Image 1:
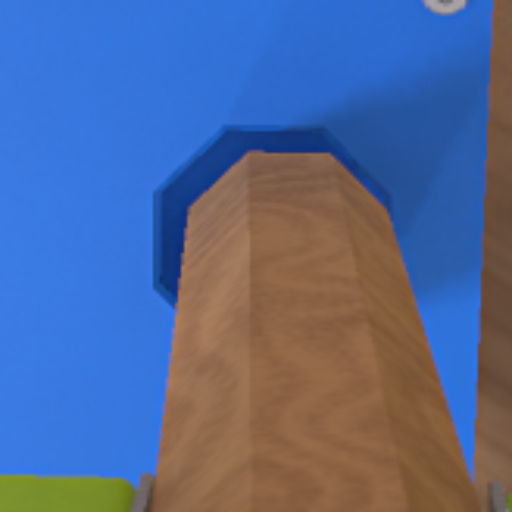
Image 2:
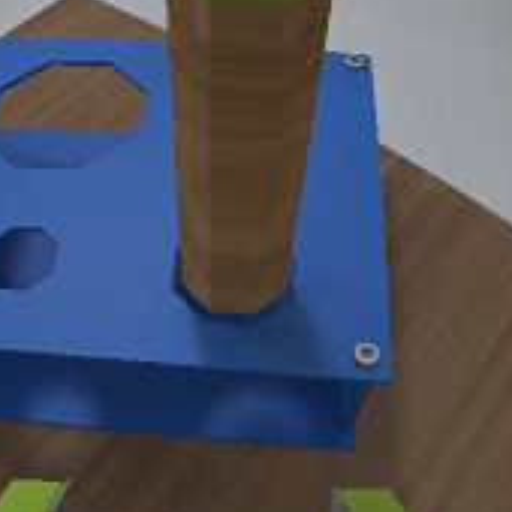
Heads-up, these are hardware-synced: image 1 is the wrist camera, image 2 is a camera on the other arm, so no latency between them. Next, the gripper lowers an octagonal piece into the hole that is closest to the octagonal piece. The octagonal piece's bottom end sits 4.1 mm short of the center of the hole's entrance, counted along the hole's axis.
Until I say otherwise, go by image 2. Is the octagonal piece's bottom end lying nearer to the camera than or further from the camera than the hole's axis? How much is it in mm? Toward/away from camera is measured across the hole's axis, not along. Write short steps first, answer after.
Image 2: tip at (234, 268), hole at (233, 272)
Image 1: tip at (287, 249), hole at (271, 242)
Let g be the gap along the axis, d the offset away from image 2's camera, and s the offset to the right in image 2
s ≈ 0.2 mm
In image 2 it looks 0.8 mm out along the axis: 0.57 g + 0.82 d = 0.8
In image 1 it looks 1.8 mm across the axis (right is positive): -1.0 d - 0.06 s = 1.8
Solving: g = 4.0 mm, d = -1.8 mm
Answer: Nearer, 1.8 mm
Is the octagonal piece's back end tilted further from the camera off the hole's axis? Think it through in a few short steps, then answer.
If it were straight, the octagonal piece would be seen about 35° from end-on
It's seen about 33° from end-on
Its back end leans 35 - 33 = 2° nearer to the camera, so its tip points further from the camera
Answer: No
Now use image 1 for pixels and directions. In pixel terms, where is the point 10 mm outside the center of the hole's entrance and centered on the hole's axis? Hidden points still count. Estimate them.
(270, 264)
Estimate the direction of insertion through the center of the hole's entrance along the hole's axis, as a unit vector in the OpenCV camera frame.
[-0.02, -0.20, 0.98]
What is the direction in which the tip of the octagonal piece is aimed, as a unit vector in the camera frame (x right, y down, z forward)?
[-0.05, -0.20, 0.98]
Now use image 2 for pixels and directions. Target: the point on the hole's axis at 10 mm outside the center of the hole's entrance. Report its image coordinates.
(235, 245)
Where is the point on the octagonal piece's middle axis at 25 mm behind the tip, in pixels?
(238, 197)
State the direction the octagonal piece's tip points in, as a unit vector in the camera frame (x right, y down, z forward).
[0.00, 0.44, 0.90]
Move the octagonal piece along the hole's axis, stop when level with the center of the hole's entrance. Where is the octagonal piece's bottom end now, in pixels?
(234, 278)
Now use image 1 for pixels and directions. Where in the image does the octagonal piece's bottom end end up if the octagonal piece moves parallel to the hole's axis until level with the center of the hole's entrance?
(287, 240)
